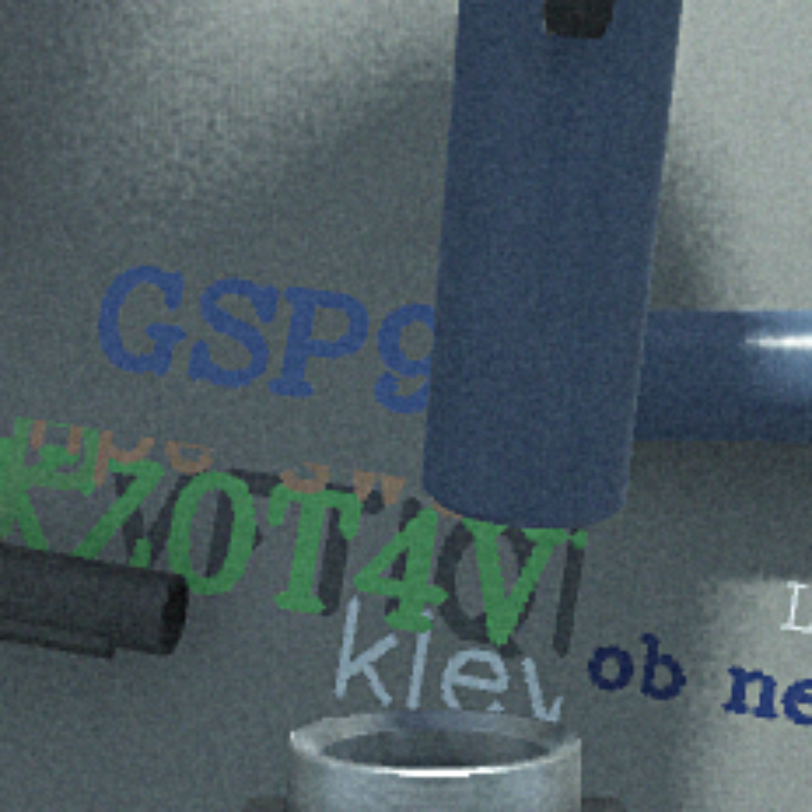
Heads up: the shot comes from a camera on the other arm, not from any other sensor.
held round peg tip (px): (522, 501)
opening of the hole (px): (433, 736)
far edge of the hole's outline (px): (437, 713)
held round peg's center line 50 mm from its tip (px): (564, 63)
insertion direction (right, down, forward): [0.00, 1.00, 0.02]
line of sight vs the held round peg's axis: 74°
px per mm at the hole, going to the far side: 1.9
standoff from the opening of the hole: 27 mm
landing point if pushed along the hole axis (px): (521, 731)
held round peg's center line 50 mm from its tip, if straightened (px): (522, 75)
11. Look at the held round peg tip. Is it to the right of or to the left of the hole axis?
right
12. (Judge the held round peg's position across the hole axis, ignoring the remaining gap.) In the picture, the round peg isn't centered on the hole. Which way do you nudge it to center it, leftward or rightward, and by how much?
Leftward, 10 mm
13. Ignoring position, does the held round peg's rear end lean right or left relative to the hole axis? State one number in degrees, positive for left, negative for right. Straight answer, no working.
-5
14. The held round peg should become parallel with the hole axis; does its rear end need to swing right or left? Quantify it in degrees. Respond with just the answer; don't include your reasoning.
left, 5°
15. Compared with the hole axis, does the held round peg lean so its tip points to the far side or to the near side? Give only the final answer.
far side
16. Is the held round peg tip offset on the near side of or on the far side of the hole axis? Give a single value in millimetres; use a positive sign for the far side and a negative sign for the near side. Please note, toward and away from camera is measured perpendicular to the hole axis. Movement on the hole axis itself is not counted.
+3
